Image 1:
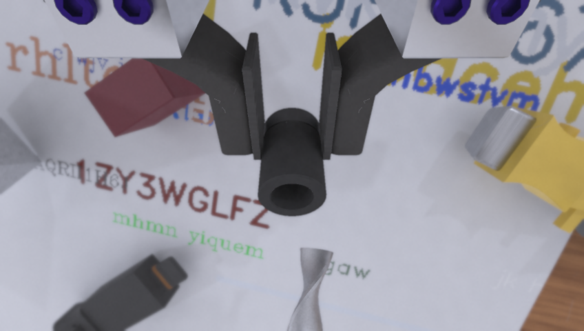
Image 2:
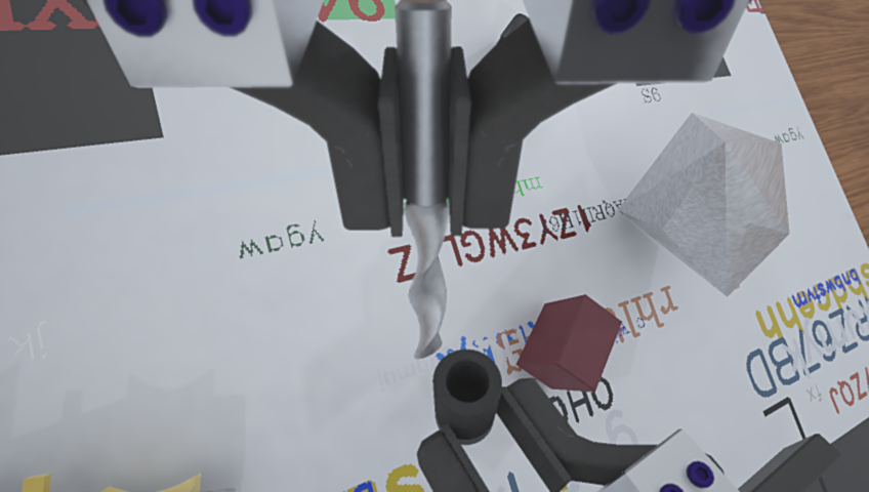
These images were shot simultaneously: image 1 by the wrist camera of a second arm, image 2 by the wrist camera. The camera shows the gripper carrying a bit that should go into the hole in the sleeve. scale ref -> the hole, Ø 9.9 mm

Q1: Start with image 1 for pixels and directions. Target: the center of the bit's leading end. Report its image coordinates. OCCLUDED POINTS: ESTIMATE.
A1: [316, 250]

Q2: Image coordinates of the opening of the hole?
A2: [292, 198]

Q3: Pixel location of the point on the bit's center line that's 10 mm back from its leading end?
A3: [310, 297]

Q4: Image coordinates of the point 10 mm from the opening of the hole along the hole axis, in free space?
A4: [292, 237]

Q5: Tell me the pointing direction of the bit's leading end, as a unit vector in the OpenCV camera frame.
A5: [0.17, -0.87, 0.47]

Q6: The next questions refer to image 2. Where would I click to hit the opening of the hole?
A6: [467, 380]

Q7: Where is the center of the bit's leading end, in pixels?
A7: [428, 349]

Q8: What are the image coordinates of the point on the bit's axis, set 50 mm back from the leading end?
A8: [424, 124]

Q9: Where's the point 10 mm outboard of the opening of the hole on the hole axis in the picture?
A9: [468, 362]

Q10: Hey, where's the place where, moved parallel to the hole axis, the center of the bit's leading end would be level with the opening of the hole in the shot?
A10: [429, 366]

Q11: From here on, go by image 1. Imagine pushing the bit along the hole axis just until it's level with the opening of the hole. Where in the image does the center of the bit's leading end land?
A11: [314, 216]

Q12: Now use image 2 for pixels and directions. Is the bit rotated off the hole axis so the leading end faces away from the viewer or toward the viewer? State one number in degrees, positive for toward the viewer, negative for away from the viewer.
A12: 18

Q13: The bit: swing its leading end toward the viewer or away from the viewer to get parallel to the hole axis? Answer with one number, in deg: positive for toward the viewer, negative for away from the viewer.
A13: -18

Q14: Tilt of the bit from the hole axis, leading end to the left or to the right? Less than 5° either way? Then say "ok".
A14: ok

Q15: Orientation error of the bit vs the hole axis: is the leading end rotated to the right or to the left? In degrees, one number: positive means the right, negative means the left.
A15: -1

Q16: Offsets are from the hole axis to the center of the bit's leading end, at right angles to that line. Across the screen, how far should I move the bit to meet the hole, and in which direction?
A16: 8.6 mm to the right

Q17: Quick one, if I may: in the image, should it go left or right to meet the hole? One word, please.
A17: right

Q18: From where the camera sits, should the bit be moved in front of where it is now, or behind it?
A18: in front

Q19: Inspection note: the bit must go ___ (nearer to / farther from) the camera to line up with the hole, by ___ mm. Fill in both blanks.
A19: Nearer to, 3.3 mm

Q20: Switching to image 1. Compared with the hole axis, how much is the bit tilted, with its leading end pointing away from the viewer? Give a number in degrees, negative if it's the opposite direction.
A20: -14

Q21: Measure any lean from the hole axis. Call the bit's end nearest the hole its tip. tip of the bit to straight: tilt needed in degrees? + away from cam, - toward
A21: +14°
